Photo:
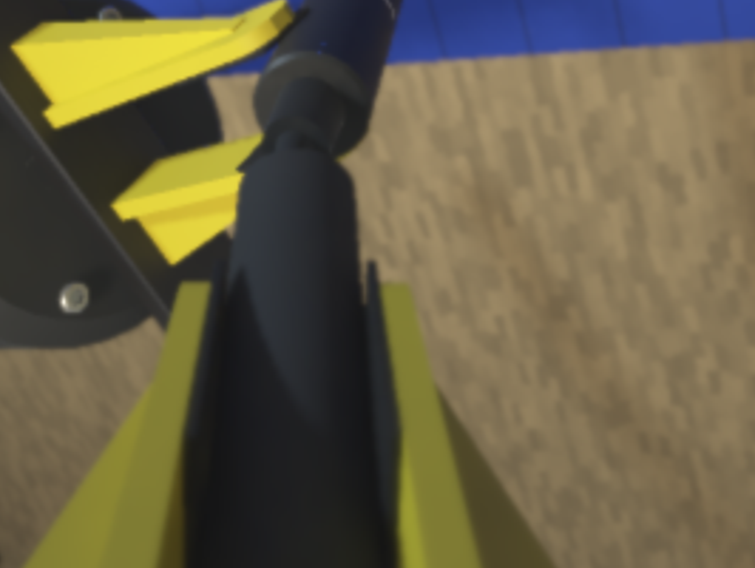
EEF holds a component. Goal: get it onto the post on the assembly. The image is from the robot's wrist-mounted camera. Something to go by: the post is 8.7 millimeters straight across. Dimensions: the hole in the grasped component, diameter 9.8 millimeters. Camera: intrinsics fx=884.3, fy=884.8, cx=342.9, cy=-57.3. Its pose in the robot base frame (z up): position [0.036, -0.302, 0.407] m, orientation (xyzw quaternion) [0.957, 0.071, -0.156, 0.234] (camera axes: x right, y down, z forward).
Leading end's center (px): (297, 192)
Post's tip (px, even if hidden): (282, 177)
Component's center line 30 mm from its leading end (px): (292, 491)
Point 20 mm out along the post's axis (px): (230, 302)
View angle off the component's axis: 43°
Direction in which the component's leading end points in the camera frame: [-0.03, -0.46, 0.89]
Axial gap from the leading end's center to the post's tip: 3.7 mm
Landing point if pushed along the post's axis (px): (304, 173)
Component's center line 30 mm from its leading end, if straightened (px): (208, 429)
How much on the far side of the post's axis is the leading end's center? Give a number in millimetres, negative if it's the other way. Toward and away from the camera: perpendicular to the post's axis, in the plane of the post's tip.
-1.4
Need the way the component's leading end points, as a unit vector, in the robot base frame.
[-0.36, -0.02, -0.93]
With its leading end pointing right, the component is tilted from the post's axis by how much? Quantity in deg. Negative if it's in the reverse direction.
-14
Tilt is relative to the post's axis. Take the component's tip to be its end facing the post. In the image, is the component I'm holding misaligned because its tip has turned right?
No
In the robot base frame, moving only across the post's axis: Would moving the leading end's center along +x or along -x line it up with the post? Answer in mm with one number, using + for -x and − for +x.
+2.2
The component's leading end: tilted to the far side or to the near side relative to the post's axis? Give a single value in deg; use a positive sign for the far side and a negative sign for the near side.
-7
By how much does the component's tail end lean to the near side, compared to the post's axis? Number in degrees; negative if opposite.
-7
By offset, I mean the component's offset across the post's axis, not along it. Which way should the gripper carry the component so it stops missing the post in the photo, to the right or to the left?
It should carry it to the left.
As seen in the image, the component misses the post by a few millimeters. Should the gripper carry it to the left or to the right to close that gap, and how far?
To the left, 2.0 mm
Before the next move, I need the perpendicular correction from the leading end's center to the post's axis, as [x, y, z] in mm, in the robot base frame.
[-2.2, -0.9, 0.6]
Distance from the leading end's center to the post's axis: 2.5 mm
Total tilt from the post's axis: 16°
